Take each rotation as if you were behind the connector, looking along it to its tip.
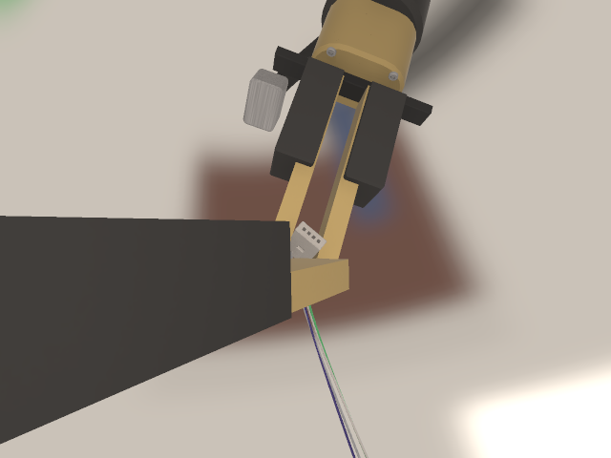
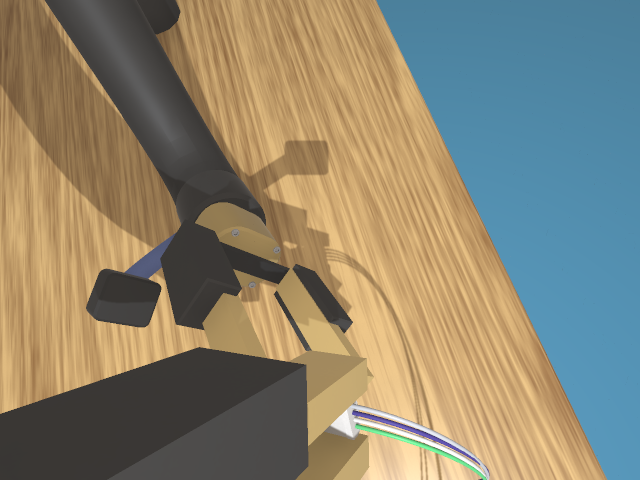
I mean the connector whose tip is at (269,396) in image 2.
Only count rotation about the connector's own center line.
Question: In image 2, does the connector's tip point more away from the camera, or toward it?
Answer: Away
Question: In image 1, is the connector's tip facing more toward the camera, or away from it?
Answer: Toward
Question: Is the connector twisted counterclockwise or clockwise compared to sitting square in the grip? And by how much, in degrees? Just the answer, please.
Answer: 22° counterclockwise
